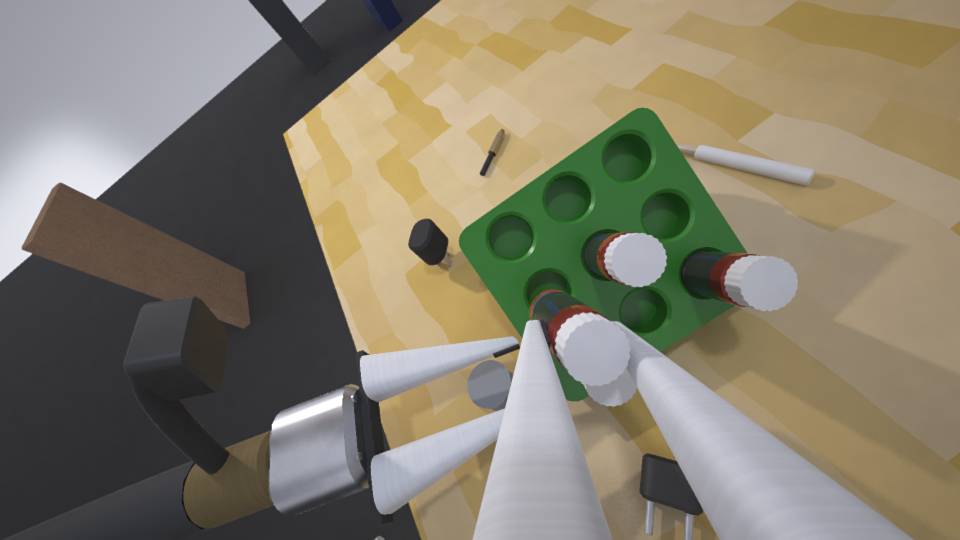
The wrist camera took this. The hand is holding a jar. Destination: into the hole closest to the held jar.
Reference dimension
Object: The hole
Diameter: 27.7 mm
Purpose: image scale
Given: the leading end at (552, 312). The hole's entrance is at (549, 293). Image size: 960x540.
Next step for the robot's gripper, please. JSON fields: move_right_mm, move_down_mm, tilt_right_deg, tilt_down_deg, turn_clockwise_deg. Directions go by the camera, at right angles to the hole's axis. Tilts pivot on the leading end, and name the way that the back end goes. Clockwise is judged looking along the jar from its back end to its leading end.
{"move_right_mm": 0.9, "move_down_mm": -7.1, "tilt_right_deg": -6, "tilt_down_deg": -1, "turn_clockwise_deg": 0}
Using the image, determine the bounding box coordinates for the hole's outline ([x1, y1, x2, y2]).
[526, 271, 571, 315]
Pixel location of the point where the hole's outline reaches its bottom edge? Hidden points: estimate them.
(548, 315)
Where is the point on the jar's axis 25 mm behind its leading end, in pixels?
(564, 323)
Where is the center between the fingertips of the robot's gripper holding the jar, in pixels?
(572, 325)
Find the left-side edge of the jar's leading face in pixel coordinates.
(532, 312)
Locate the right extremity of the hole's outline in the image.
(571, 293)
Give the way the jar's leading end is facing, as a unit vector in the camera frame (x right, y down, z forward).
[-0.04, -0.10, 0.99]
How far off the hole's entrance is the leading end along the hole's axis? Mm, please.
Can't tell exactly when looking along the axis: about 15 to 39 mm. A look from the side would help.
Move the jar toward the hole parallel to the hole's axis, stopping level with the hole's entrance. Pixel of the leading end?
(547, 304)
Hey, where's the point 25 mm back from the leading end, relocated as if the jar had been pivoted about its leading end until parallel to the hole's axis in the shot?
(559, 322)
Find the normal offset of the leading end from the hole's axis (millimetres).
7.2
